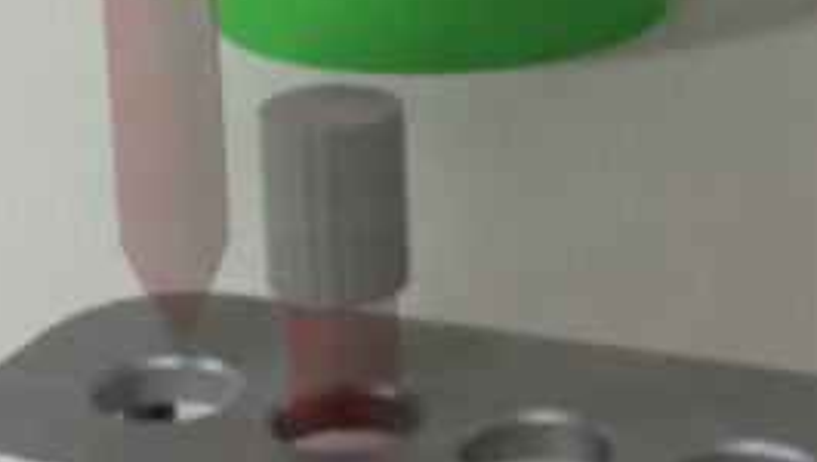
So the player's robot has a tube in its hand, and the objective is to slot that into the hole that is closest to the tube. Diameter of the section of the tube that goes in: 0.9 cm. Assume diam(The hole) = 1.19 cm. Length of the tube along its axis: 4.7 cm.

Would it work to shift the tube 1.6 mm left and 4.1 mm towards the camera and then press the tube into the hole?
Yes. It's already straight, so go ahead.
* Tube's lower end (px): (180, 329)
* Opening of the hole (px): (165, 388)
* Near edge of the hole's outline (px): (167, 417)
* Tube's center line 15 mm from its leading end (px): (169, 160)
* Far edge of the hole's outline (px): (163, 359)
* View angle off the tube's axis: 67°
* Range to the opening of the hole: 23.1 cm
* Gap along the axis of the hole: 3.4 mm
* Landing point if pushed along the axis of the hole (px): (183, 367)
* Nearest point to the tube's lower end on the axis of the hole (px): (162, 349)
